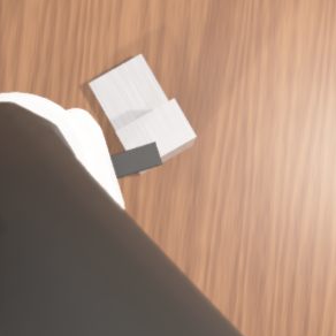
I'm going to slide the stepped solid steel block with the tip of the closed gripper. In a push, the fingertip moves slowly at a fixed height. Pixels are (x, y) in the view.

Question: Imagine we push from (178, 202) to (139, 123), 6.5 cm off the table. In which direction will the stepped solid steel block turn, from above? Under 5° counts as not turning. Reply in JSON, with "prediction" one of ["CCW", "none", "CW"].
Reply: {"prediction": "CW"}
